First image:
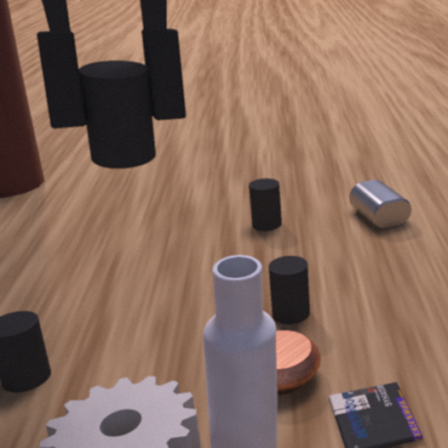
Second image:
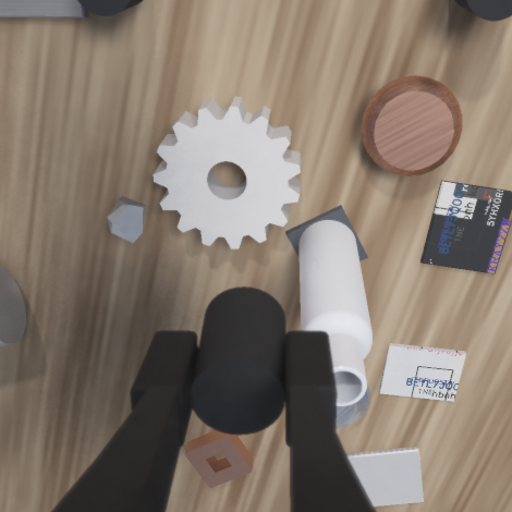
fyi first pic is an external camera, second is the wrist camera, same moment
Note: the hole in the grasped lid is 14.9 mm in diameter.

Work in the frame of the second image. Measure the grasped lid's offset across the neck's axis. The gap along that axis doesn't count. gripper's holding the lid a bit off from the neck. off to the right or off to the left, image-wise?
to the left
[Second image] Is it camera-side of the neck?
Yes.
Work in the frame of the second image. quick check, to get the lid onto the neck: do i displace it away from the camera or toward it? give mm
away from the camera, 37.7 mm
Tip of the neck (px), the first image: (237, 267)
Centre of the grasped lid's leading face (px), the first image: (124, 156)
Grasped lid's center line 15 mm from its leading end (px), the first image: (118, 110)
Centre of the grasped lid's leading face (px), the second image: (245, 321)
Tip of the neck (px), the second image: (341, 387)
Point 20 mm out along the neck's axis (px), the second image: (346, 435)
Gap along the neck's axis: 23.2 mm
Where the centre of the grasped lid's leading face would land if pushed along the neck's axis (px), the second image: (249, 271)
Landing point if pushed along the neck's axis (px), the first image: (131, 223)
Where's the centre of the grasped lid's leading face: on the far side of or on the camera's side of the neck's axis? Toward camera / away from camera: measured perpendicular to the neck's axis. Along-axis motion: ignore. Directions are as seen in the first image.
Far side
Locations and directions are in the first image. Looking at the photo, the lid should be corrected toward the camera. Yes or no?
Yes
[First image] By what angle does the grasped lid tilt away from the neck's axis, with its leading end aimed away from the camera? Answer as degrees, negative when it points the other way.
0
